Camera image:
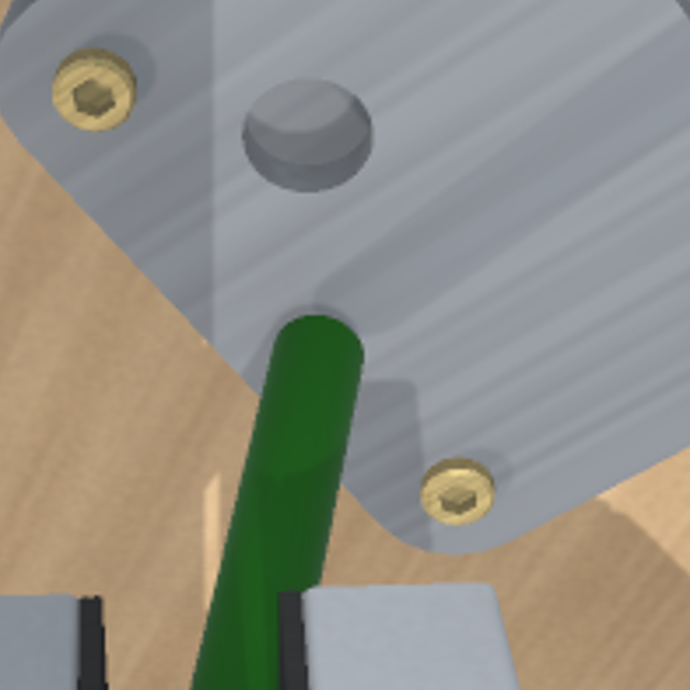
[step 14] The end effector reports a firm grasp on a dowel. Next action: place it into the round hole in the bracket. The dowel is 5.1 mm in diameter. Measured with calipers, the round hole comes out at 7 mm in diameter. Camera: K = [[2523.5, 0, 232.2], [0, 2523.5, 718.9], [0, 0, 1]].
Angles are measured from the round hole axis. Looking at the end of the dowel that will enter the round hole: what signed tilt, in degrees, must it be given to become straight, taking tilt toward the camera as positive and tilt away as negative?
2°
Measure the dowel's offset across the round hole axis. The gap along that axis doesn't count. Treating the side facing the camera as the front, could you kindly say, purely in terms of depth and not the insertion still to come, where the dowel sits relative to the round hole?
Behind it
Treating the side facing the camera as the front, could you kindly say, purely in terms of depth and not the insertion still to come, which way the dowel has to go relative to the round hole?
Toward the front
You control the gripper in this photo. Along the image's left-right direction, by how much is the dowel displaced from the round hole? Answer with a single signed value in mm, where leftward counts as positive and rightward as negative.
-0.9 mm
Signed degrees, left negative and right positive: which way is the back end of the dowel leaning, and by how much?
-6°
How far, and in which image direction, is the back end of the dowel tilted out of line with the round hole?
6° to the left
